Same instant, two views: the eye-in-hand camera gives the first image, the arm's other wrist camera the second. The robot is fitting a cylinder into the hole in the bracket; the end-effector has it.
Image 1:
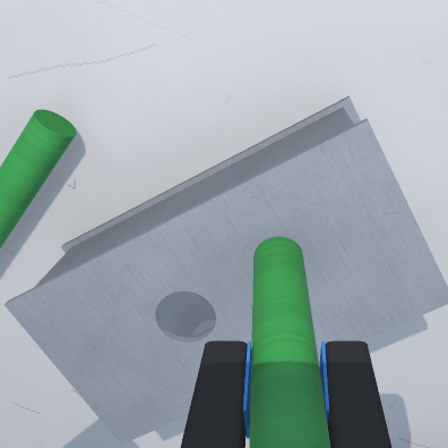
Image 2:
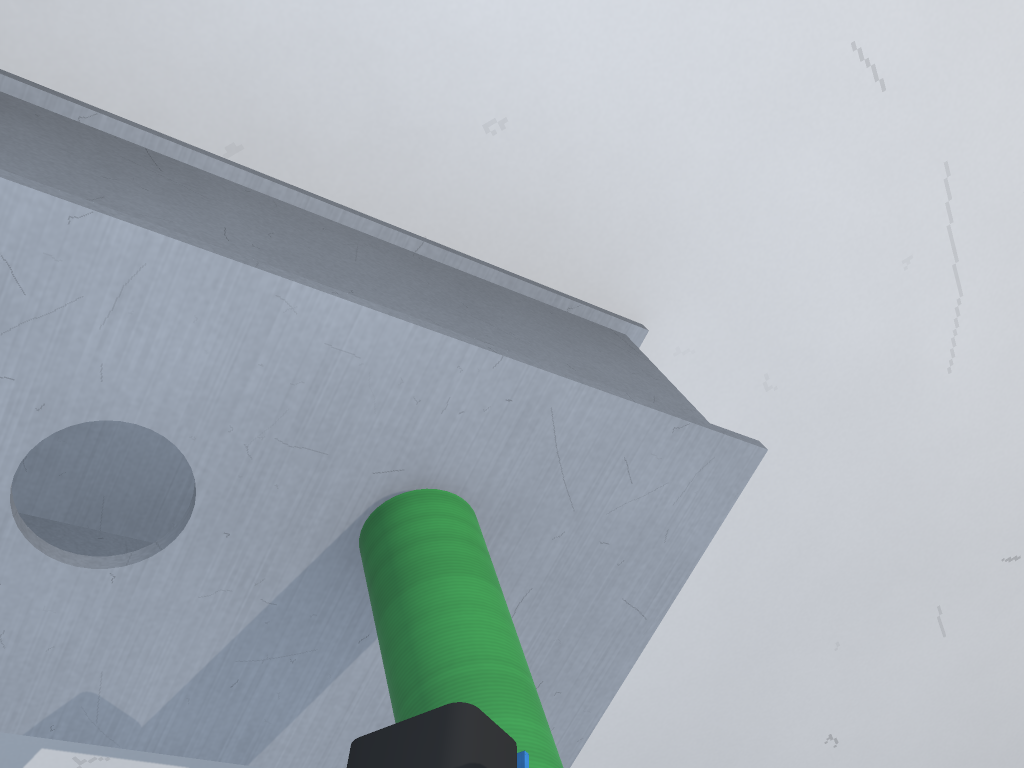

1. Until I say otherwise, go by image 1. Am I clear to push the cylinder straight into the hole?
No. Swing the cylinder's back end 4° left and 5° to the near side, pivoting on its tip. Shift the cylinder 2.38 cm left and 2.70 cm to the far side. Then slide it straight in.
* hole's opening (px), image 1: (185, 317)
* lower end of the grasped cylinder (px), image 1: (278, 257)
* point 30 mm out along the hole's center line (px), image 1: (161, 390)
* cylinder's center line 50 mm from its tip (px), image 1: (287, 404)
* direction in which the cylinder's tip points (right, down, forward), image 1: [-0.05, -0.42, 0.91]
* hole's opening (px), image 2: (105, 497)
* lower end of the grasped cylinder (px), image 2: (419, 536)
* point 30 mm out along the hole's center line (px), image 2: (104, 686)
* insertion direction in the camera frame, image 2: [-0.31, -0.45, 0.84]
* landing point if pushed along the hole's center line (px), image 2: (417, 531)
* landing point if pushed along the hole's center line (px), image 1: (278, 255)
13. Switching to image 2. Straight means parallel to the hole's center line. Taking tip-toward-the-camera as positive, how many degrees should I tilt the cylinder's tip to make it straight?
-5 degrees
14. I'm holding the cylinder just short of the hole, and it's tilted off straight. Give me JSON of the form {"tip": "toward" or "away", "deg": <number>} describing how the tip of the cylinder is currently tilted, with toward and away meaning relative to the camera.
{"tip": "toward", "deg": 5}
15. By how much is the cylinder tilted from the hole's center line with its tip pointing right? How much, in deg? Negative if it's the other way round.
4
